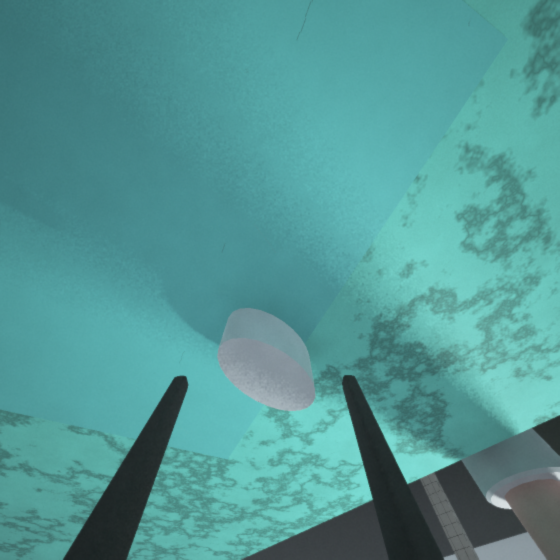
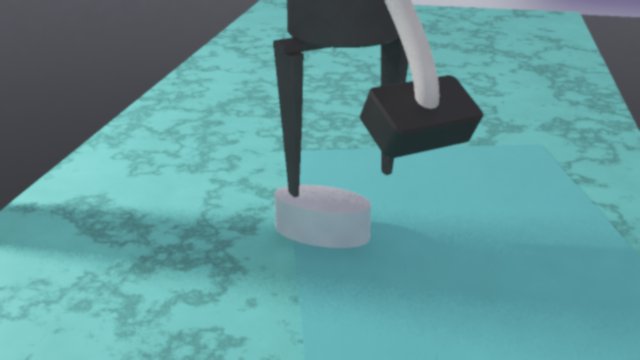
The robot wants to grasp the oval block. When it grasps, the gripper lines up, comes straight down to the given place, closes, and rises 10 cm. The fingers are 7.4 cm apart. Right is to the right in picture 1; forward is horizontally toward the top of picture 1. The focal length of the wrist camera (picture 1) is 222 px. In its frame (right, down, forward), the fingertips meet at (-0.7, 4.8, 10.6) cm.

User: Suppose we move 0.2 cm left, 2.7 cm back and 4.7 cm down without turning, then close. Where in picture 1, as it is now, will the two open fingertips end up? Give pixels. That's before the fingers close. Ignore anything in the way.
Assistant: (215, 351) and (318, 351)

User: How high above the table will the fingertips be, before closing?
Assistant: 0.7 cm

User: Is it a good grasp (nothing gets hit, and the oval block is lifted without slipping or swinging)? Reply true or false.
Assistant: true
